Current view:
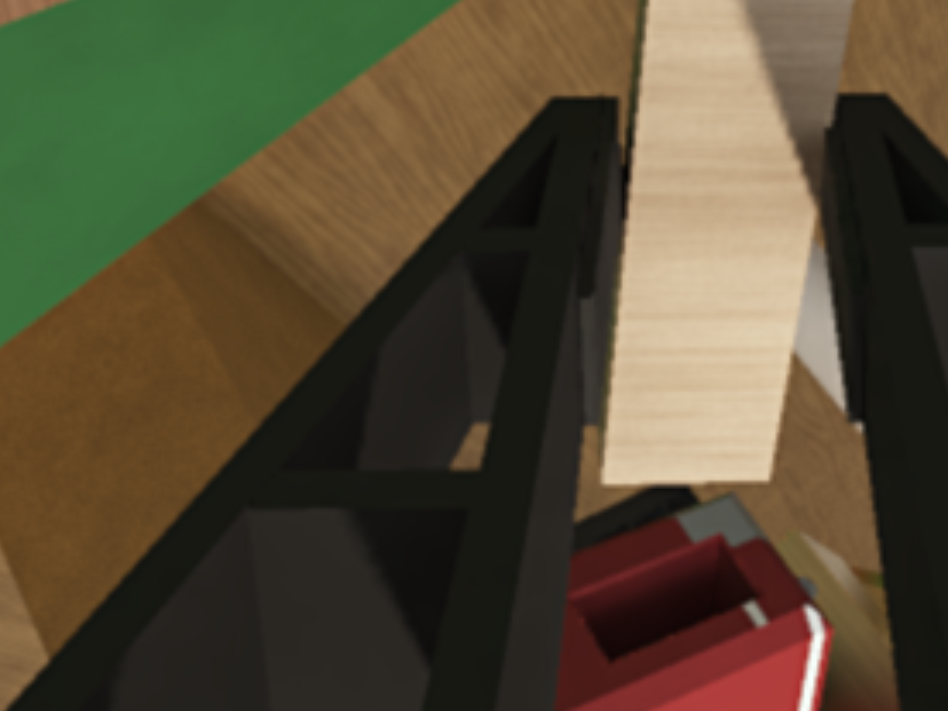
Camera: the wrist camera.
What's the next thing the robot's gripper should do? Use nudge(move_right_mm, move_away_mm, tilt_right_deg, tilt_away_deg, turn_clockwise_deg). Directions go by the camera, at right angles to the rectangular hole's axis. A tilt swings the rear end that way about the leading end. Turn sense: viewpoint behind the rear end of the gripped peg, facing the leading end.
nudge(0.1, -0.3, -1, 4, -24)
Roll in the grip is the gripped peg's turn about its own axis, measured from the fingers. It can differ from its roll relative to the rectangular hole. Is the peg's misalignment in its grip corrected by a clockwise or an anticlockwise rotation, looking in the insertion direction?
Clockwise
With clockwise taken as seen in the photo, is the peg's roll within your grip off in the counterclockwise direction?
Yes
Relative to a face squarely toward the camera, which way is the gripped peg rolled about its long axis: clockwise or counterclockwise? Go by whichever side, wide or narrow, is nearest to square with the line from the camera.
counterclockwise
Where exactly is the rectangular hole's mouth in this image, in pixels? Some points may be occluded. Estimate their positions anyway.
[667, 595]
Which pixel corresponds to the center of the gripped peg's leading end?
[681, 459]
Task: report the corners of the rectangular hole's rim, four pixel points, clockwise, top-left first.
[572, 596], [719, 536], [760, 594], [609, 660]
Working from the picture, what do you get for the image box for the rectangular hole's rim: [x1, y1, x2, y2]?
[572, 536, 760, 660]
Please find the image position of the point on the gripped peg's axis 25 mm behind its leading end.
[705, 282]
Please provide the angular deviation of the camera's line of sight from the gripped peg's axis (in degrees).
40
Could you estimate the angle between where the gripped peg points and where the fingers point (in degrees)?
76
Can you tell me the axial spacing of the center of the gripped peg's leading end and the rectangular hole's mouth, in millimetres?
20.1
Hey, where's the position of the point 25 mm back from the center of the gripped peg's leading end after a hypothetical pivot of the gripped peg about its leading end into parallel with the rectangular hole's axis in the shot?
[704, 270]
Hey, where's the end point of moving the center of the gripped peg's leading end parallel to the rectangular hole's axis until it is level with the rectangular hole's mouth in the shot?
[666, 593]
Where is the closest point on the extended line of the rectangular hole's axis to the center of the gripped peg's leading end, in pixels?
[682, 461]
